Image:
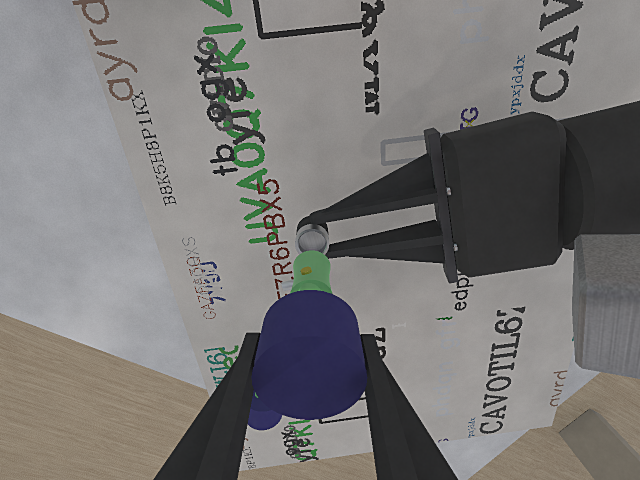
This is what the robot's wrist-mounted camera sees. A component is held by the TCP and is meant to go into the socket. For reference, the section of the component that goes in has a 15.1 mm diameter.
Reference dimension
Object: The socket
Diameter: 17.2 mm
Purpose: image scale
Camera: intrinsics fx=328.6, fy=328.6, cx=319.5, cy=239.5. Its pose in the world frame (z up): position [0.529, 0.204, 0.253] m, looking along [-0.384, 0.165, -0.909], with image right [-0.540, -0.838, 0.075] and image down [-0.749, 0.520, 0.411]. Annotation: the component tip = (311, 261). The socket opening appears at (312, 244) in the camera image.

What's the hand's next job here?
Move the component 0.8 mm closer to the camera. Then slide it straight in.
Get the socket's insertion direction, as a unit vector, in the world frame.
[-0.02, -0.06, -1.00]
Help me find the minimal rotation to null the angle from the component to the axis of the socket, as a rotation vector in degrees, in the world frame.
[0, 0, 0]
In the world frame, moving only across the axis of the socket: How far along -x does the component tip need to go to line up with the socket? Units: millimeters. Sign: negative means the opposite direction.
-0.7
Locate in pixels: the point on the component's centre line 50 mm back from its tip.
(310, 318)
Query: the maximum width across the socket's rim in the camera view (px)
28 px
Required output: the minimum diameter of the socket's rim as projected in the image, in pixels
25 px
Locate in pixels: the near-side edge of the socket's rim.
(312, 231)
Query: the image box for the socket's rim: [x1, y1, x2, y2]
[298, 232, 325, 256]
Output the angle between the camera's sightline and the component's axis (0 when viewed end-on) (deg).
29 degrees
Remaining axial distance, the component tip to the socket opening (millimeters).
19.5 mm
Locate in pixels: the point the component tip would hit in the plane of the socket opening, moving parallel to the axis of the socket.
(312, 245)
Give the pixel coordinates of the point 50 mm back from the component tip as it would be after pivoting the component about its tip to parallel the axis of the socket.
(310, 318)
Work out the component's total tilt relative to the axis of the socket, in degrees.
0 degrees
